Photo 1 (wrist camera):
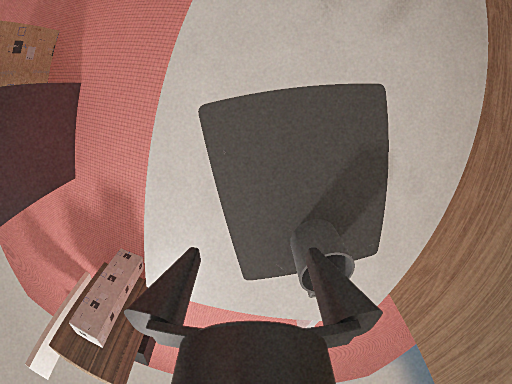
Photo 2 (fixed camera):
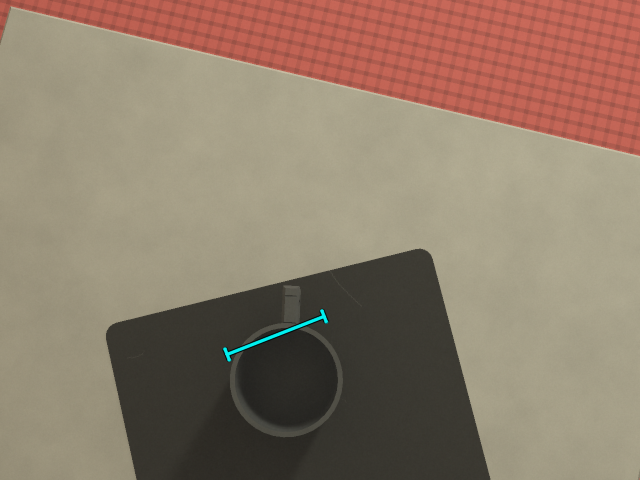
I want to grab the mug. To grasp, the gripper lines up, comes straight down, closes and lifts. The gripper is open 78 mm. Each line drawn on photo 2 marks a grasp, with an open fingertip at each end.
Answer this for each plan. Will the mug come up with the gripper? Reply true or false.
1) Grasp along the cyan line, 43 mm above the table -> true
